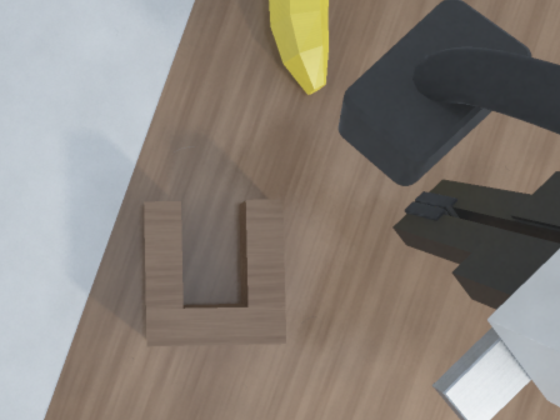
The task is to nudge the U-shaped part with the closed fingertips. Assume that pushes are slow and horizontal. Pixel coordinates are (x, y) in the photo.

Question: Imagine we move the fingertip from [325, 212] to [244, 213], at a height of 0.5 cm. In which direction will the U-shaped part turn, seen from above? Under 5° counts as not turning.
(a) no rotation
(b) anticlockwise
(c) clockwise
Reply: b
